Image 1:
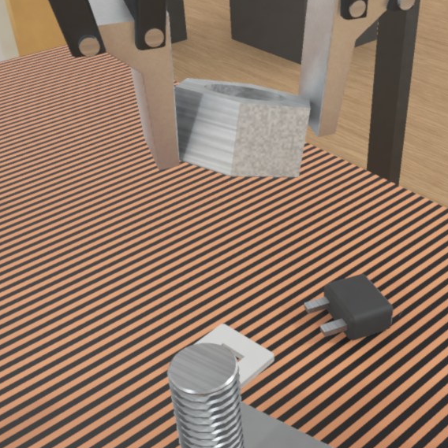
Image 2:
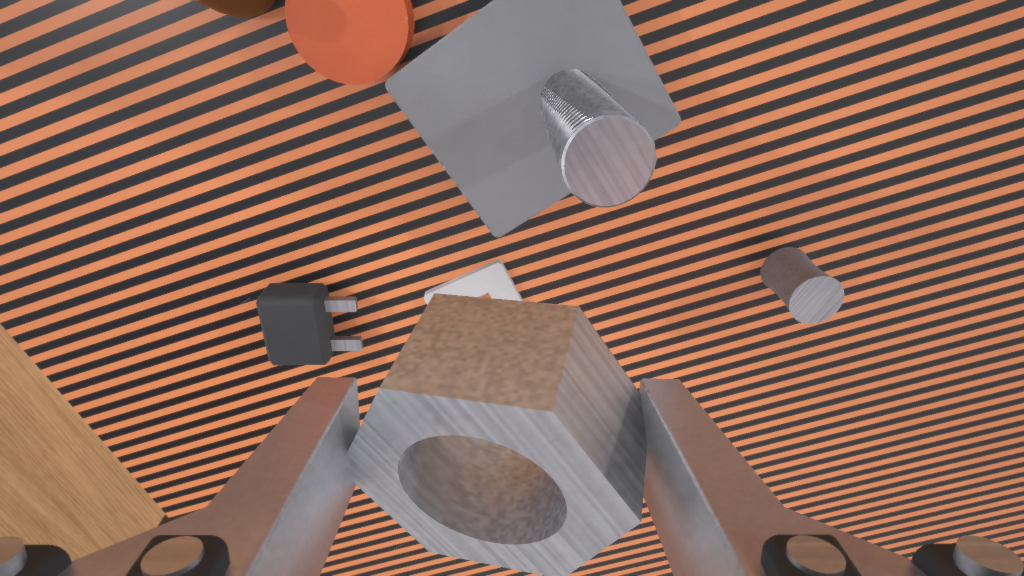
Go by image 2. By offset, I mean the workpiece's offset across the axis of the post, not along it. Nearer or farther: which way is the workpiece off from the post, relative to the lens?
Farther

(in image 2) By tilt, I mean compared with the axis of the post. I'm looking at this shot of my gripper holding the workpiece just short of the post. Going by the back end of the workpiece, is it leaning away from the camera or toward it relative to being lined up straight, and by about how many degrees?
Away from the camera, 6°

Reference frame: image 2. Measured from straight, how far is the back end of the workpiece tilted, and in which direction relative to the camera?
6°, away from the camera

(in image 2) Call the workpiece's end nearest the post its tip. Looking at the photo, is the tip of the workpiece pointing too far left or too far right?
It's pointing too far right.

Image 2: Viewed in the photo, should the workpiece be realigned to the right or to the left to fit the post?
Right
